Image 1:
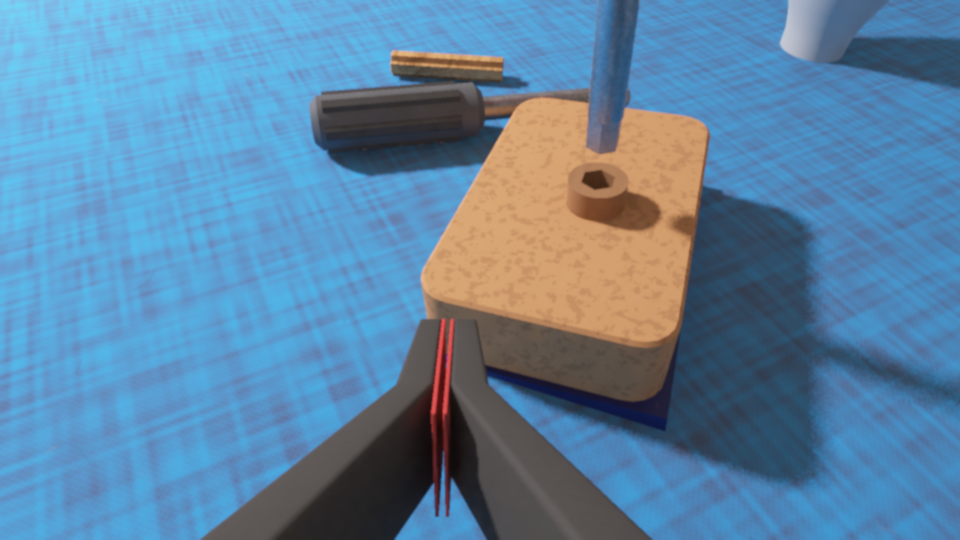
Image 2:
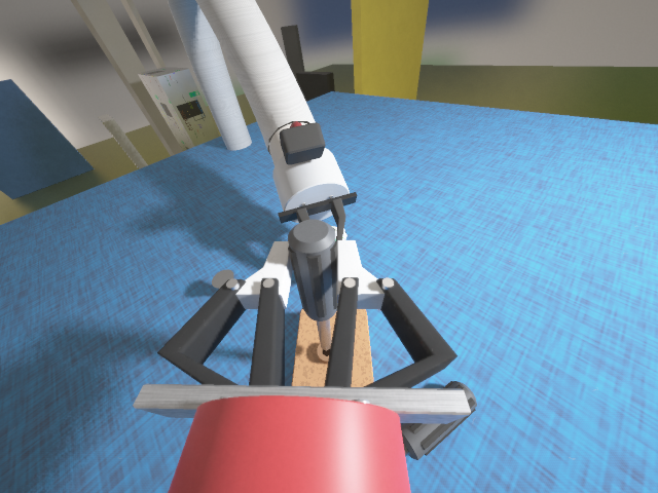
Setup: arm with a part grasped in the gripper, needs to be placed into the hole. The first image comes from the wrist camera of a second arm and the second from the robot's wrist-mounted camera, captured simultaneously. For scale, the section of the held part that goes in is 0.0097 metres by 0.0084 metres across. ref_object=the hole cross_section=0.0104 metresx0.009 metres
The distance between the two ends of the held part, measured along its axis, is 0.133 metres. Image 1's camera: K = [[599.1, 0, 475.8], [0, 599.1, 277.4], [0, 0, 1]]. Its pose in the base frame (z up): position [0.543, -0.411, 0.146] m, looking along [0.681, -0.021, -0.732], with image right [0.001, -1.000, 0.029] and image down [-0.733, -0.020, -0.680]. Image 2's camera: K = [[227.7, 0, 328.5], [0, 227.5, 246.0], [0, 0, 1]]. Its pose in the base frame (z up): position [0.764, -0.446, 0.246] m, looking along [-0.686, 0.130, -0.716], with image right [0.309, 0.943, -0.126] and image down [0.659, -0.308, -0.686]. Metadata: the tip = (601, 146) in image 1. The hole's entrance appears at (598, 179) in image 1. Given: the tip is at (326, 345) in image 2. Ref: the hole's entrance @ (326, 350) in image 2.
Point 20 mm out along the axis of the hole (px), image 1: (605, 119)
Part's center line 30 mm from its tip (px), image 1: (613, 42)
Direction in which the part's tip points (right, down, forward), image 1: [0.05, 0.70, 0.71]
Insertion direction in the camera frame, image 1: [0.05, 0.70, 0.71]
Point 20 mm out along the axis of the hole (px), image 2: (325, 341)
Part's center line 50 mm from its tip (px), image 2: (322, 318)
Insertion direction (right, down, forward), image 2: [0.04, 0.69, 0.72]
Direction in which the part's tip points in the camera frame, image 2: [0.04, 0.69, 0.72]
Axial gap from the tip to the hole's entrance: 12 mm
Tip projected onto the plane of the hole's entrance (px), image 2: (326, 350)
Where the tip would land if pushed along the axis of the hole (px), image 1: (597, 180)

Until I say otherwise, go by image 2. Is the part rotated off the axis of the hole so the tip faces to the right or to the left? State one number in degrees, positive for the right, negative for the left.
0

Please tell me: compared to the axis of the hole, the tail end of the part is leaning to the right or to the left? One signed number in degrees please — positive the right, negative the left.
0

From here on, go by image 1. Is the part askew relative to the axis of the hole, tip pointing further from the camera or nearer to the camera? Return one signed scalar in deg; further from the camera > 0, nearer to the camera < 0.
0
